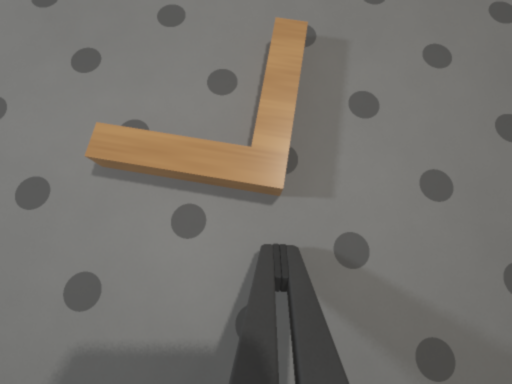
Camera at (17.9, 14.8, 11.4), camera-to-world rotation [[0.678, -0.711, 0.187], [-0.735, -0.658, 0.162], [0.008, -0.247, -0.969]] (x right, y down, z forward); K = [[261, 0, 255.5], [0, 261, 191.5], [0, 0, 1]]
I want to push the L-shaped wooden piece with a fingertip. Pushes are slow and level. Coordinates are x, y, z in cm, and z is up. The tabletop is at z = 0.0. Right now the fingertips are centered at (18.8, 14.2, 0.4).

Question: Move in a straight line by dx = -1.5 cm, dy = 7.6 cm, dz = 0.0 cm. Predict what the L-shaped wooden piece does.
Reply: It slides, and turns clockwise by about 10° (seen from above).
